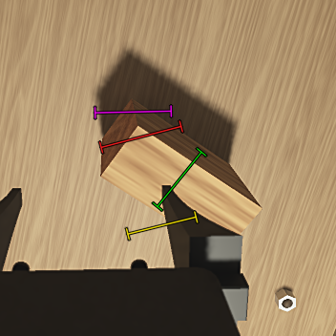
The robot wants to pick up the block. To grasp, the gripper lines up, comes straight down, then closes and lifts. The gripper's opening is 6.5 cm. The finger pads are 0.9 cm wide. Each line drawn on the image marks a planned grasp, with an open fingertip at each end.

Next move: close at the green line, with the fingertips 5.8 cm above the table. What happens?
It's held firmly, and lifts cleanly.
